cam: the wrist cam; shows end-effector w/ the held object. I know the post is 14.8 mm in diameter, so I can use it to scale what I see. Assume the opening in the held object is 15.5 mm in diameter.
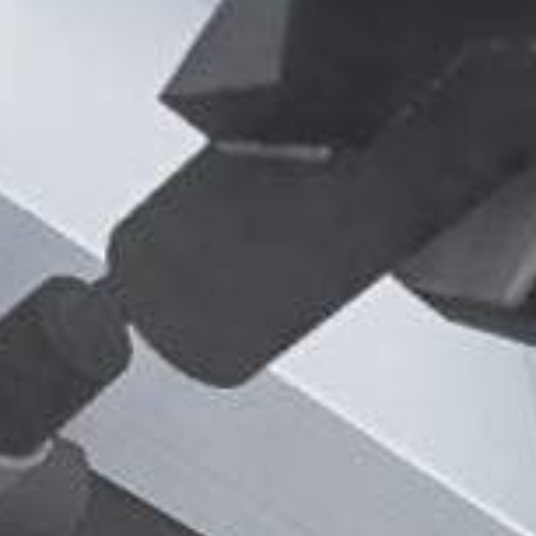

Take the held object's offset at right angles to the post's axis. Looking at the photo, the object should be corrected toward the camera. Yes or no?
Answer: No

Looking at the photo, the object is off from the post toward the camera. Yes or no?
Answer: Yes

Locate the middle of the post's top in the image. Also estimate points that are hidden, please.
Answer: [147, 271]

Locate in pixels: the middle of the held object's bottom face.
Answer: [183, 300]

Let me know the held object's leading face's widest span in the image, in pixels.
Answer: 206

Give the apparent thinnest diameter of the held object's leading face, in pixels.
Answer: 110

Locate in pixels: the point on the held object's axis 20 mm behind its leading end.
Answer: [331, 177]

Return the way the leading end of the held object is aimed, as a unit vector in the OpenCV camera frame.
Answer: [-0.64, 0.60, 0.48]

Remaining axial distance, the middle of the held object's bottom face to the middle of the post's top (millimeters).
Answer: 10.7 mm

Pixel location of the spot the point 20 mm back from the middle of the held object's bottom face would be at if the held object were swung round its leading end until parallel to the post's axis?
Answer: [331, 177]

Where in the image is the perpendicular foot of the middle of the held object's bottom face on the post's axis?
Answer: [213, 214]

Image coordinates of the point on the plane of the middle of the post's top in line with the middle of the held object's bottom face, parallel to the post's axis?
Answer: [112, 359]

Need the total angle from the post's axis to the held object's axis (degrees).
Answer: 0
